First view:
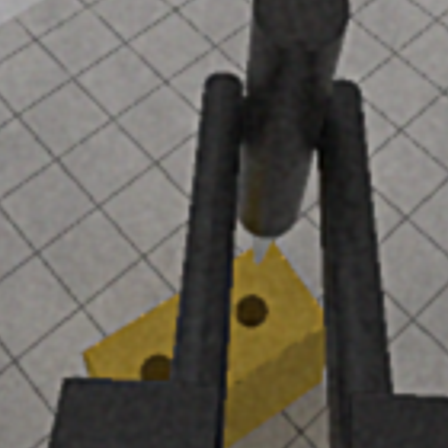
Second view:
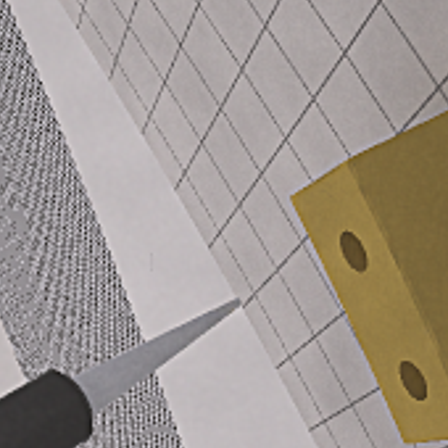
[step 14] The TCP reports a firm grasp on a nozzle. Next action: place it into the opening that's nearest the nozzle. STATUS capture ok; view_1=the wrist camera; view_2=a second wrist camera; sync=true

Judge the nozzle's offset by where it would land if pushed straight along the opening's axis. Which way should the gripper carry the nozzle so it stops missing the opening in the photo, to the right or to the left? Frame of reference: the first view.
It should carry it to the left.
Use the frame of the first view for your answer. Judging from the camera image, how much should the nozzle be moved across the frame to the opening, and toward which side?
1.3 mm toward the left
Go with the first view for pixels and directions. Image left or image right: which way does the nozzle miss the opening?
Image right
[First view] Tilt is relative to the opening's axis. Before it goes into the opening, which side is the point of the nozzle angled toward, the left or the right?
It's angled toward the left.
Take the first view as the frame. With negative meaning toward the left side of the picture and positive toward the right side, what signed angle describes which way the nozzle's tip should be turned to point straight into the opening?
+2°
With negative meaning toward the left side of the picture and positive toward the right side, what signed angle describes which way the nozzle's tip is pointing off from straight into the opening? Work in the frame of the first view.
-2°
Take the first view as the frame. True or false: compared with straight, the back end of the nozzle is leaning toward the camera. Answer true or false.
true
